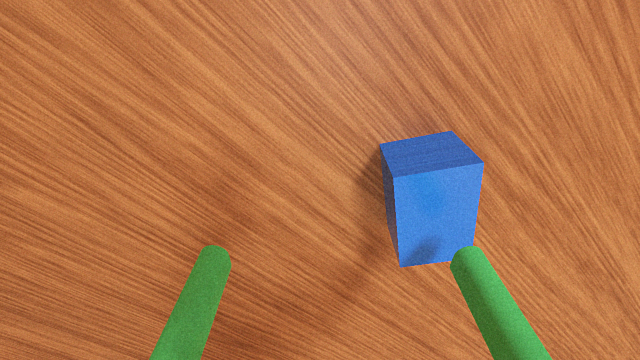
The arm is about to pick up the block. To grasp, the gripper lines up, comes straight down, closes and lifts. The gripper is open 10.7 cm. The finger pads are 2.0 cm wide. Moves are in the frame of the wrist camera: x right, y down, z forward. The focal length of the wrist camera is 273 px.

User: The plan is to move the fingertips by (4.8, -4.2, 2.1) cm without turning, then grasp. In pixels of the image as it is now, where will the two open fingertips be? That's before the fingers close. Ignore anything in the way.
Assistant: (327, 173) and (518, 173)

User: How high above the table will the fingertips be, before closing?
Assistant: 1.8 cm

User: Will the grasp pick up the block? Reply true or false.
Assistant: true

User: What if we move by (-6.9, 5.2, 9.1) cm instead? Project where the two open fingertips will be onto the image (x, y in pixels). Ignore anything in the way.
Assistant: (182, 290) and (313, 291)

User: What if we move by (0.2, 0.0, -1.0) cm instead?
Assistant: (226, 265) and (466, 266)

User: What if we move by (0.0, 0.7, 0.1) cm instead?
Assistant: (230, 273) and (450, 274)

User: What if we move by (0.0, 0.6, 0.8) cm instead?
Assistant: (235, 265) and (444, 266)

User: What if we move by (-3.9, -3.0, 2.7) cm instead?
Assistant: (178, 194) and (361, 194)

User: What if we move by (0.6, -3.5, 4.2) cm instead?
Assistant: (261, 185) and (429, 185)

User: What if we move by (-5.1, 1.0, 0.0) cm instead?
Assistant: (125, 279) and (346, 279)
